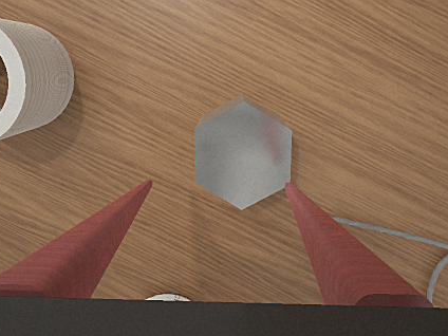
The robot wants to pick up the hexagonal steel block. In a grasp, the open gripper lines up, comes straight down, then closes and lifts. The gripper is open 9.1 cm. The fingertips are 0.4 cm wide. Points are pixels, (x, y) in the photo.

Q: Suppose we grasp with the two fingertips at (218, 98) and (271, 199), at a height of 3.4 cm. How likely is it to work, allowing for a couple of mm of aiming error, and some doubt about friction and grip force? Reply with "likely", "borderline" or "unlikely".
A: borderline
